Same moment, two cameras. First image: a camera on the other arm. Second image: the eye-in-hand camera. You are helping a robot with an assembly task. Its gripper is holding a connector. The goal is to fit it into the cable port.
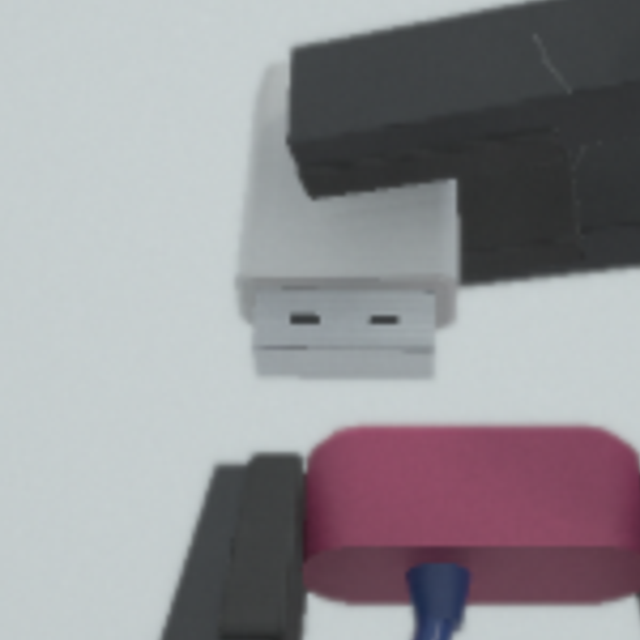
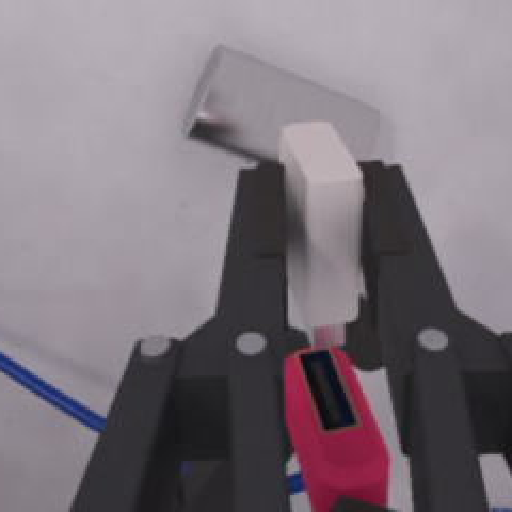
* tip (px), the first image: [344, 364]
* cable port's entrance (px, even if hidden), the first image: [436, 447]
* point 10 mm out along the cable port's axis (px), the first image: [435, 374]
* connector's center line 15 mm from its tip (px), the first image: [348, 266]
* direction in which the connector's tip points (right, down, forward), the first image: [-0.02, 0.78, -0.63]
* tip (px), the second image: [315, 314]
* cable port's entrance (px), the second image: [326, 387]
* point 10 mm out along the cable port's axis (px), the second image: [326, 354]
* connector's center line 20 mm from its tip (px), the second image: [317, 246]
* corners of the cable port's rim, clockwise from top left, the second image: [297, 354], [327, 348], [357, 424], [324, 431]
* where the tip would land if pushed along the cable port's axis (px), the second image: [314, 351]
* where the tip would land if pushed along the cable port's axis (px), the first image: [341, 449]
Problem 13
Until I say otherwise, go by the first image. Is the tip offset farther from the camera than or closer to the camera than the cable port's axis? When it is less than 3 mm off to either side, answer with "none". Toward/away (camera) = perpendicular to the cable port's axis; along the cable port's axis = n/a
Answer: none
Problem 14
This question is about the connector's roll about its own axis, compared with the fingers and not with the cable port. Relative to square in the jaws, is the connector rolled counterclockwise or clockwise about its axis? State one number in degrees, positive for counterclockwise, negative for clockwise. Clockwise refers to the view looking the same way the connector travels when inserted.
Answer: 13
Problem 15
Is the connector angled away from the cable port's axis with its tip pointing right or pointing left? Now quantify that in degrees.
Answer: 1° left
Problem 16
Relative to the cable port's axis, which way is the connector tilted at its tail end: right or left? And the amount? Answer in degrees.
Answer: 1° right
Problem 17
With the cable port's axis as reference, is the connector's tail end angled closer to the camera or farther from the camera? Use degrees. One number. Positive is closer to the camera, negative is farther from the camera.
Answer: -1
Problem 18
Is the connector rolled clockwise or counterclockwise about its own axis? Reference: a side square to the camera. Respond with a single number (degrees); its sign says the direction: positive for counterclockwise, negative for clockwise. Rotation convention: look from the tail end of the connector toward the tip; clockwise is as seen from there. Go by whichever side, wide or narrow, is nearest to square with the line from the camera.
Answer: -3
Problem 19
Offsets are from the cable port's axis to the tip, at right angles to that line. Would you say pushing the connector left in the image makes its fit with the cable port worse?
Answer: Yes
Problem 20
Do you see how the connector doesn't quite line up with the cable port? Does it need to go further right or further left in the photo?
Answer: It needs to go further right.
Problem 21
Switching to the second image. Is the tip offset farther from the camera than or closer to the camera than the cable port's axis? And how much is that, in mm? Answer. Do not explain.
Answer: 11.0 mm farther
